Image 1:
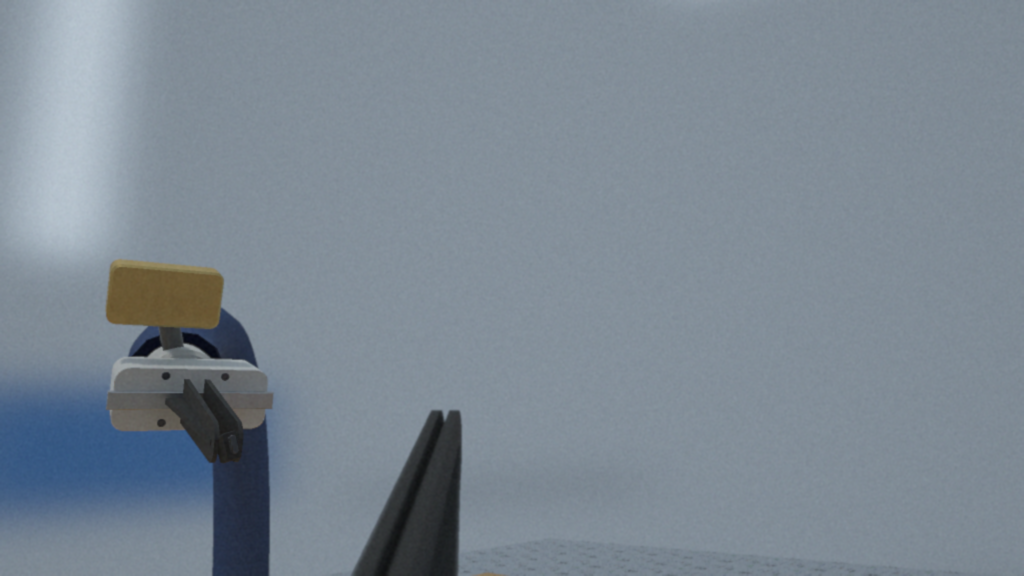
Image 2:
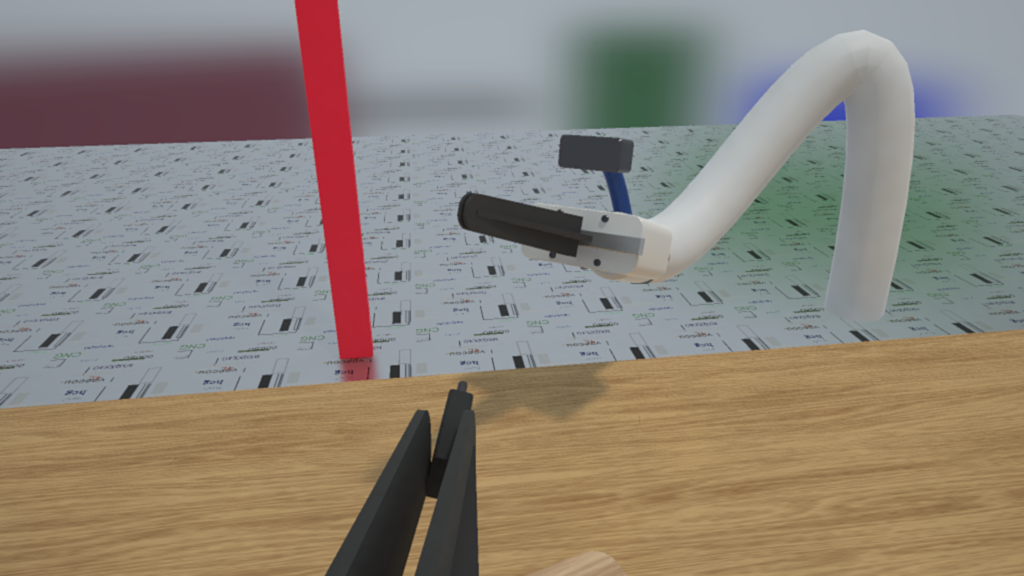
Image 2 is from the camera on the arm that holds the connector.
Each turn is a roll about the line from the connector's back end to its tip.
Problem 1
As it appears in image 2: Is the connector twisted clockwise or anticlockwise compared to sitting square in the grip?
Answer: clockwise

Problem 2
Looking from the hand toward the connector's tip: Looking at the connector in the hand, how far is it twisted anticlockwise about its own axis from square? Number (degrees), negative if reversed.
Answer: -15

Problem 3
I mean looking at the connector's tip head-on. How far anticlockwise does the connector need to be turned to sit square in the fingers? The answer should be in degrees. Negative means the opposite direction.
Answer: -15
